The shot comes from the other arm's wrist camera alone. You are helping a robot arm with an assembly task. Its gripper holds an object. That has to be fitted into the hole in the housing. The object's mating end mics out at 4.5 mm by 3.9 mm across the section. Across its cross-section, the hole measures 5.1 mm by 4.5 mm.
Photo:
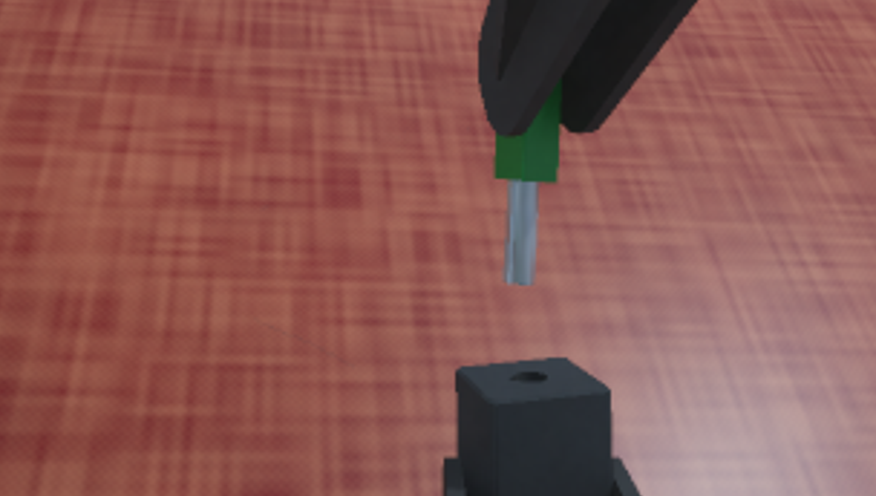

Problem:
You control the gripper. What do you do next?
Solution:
Tilt the object's tail end 4.3° left and 6.4° closer to the camera, pivoting on its tip. Twist it 16.5° clockwise, as seen from its tail end. Shift the object 1 mm right and 6 mm closer to the camera. Then guide it straight in.
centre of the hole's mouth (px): (530, 377)
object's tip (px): (520, 283)
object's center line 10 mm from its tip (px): (524, 207)
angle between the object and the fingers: 58.7°
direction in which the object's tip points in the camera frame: [-0.07, 0.98, -0.17]
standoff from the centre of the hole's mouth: 10 mm
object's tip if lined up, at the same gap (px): (528, 294)
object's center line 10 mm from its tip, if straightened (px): (518, 208)
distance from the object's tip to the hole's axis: 6 mm
